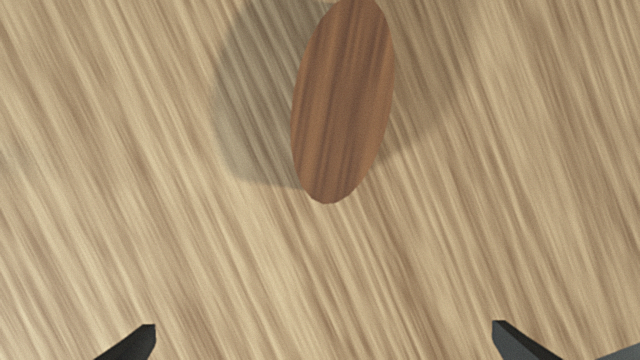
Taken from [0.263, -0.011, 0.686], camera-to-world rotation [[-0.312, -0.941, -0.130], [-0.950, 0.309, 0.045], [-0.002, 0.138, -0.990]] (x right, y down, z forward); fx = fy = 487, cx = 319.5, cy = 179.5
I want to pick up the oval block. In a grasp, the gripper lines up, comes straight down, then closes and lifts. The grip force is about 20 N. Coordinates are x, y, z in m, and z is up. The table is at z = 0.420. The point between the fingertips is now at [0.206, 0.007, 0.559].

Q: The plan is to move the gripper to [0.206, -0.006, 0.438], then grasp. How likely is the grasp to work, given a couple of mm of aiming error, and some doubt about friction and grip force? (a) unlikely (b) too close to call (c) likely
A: a
